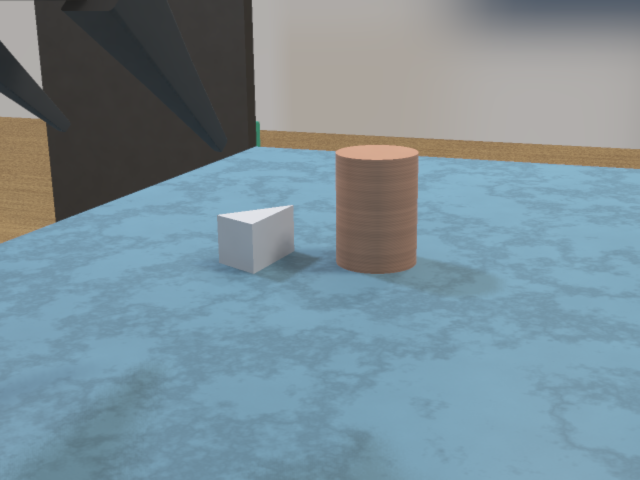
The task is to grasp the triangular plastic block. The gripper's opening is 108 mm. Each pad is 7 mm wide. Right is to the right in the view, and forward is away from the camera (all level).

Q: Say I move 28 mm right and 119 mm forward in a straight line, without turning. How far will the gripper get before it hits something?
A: All the way
